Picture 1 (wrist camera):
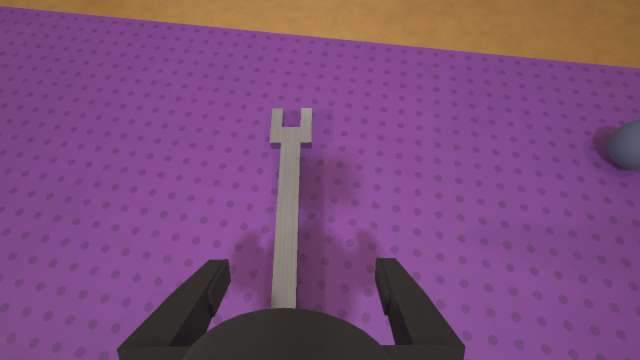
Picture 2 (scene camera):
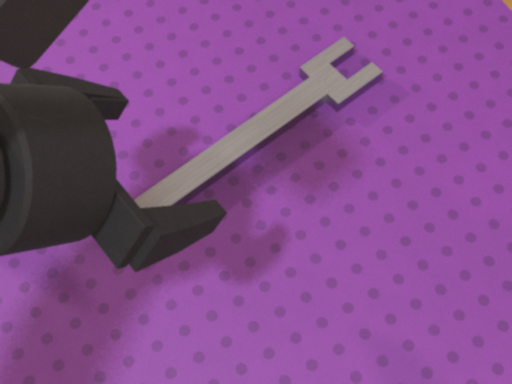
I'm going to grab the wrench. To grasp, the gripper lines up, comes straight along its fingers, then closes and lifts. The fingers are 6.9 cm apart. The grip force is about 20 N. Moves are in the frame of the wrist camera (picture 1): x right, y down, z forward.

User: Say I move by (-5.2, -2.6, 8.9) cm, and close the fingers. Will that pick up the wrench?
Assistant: No.

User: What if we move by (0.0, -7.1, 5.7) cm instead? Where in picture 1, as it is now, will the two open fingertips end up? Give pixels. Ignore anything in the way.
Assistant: (255, 136) and (359, 135)

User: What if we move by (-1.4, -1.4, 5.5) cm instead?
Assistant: (233, 224) and (337, 223)

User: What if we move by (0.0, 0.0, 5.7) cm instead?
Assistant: (255, 244) and (358, 243)

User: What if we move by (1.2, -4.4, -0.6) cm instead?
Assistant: (252, 177) and (403, 176)

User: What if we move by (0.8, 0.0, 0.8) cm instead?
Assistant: (251, 265) and (389, 264)

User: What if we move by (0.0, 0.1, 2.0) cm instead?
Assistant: (240, 261) and (368, 259)

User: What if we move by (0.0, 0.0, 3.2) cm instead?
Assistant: (246, 253) and (364, 252)
